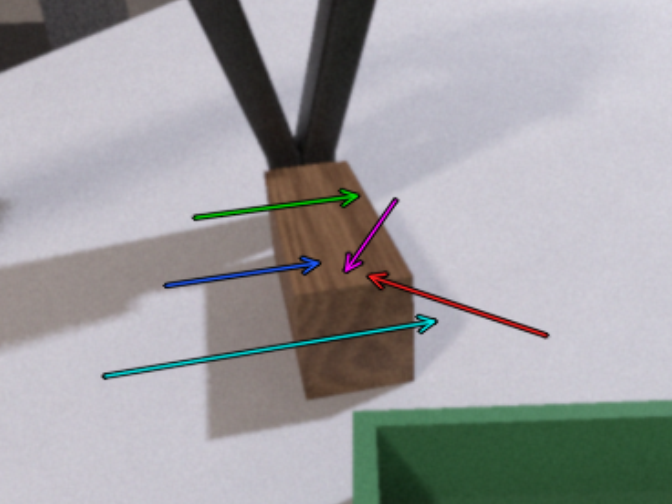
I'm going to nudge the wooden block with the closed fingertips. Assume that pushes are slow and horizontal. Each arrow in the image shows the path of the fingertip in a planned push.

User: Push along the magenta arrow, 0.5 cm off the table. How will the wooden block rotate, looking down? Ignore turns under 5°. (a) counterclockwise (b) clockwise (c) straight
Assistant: a
